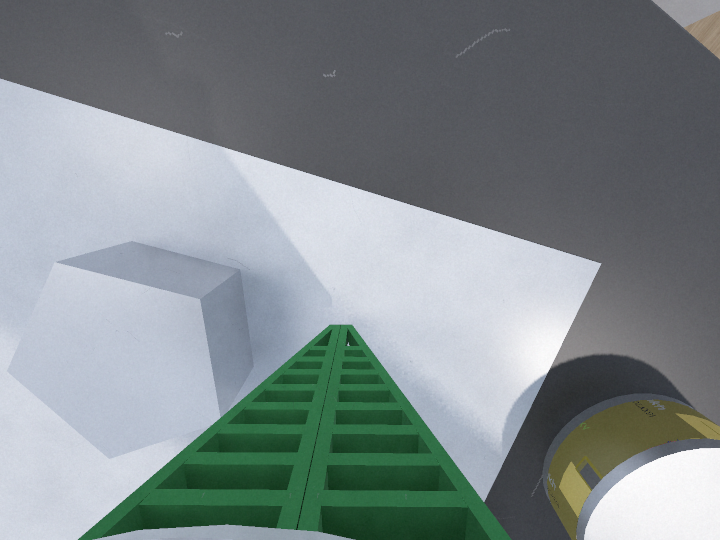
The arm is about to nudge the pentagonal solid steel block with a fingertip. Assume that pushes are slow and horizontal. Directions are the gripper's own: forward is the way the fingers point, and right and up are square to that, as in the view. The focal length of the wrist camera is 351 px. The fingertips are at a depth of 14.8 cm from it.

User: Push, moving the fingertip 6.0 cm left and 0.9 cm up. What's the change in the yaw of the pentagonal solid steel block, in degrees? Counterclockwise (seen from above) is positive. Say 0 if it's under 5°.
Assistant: 12

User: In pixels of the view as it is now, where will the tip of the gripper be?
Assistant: (196, 309)

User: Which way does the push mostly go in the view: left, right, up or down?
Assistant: left

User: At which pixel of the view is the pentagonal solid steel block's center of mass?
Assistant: (151, 341)

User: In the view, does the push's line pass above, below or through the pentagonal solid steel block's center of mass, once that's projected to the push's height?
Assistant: Above it

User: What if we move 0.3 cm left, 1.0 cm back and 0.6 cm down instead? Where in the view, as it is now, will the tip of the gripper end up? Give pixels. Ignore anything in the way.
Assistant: (331, 353)

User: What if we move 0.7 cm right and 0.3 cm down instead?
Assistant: (358, 335)

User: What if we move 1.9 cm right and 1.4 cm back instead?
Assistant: (389, 345)

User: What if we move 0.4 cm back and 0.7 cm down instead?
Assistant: (340, 349)
